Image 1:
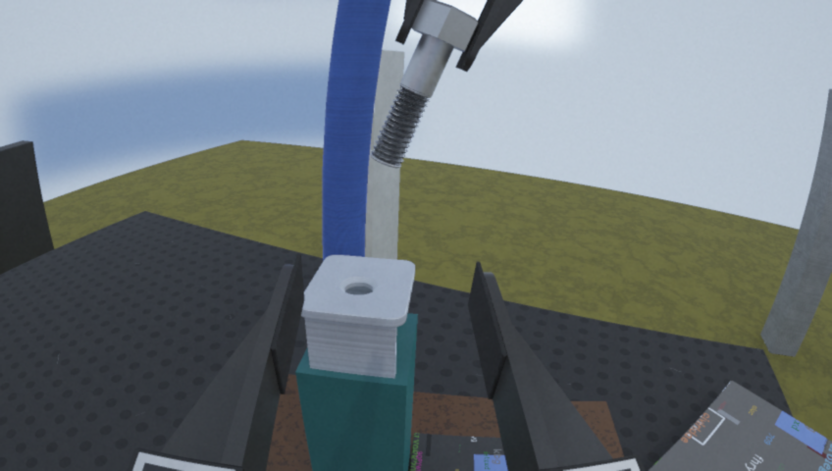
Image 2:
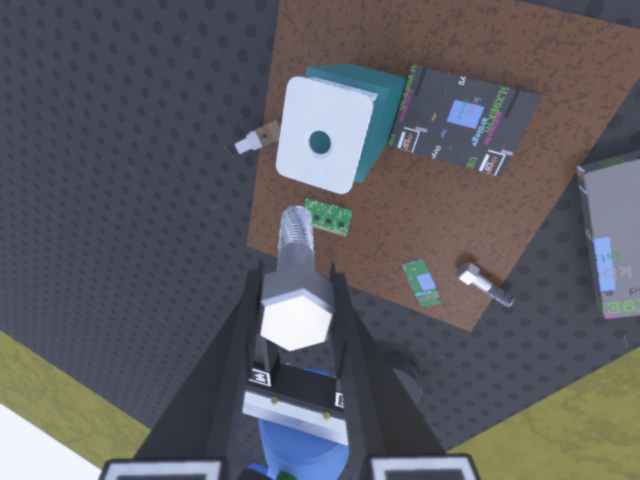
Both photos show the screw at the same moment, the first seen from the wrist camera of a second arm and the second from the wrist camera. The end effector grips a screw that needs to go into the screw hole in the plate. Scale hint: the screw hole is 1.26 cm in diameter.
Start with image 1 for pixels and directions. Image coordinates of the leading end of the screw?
(385, 161)

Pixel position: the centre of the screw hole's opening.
(358, 285)

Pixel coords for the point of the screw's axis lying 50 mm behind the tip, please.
(443, 28)

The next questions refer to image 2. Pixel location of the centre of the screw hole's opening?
(318, 143)

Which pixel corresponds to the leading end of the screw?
(296, 218)

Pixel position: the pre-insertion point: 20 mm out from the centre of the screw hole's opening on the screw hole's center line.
(305, 152)

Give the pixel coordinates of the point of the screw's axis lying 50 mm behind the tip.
(295, 305)

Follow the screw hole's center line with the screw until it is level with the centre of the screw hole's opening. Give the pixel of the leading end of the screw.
(334, 175)

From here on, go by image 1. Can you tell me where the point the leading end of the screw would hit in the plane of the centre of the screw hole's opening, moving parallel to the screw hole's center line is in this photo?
(382, 304)

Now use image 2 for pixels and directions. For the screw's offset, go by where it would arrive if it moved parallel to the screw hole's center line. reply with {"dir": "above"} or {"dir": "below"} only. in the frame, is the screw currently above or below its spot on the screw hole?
{"dir": "below"}

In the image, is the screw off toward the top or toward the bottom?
Bottom

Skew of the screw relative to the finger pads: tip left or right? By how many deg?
0 degrees

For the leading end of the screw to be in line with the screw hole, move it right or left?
left

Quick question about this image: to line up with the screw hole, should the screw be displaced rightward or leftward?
It should be displaced leftward.

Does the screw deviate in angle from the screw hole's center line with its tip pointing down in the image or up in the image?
up

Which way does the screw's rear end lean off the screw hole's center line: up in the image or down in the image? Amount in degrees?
down, 3 degrees

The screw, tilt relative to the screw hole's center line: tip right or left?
left

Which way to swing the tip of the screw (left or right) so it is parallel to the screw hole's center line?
right

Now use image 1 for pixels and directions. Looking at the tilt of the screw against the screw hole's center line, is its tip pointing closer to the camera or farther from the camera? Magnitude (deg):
farther, 3 degrees
